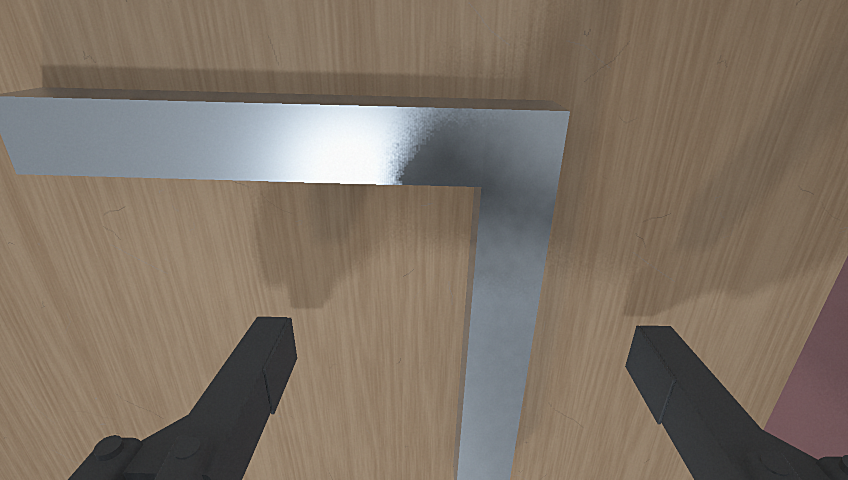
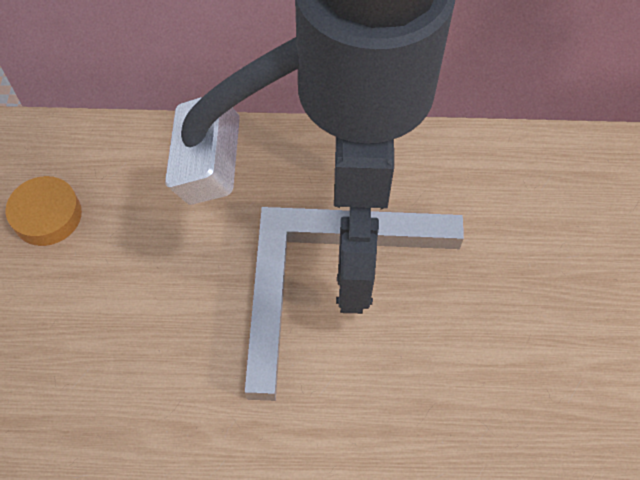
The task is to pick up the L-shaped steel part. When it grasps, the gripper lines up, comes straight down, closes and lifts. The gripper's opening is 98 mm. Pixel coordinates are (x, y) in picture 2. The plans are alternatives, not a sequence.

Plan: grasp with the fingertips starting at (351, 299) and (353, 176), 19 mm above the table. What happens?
The fingers miss it, and close on air.

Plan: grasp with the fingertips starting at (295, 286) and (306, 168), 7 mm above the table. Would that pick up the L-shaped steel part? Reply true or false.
true

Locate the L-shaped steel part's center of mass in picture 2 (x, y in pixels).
(320, 264)

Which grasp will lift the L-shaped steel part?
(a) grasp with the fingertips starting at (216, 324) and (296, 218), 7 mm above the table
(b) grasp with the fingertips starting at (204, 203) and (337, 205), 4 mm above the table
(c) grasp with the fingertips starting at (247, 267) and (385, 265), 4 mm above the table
(c)
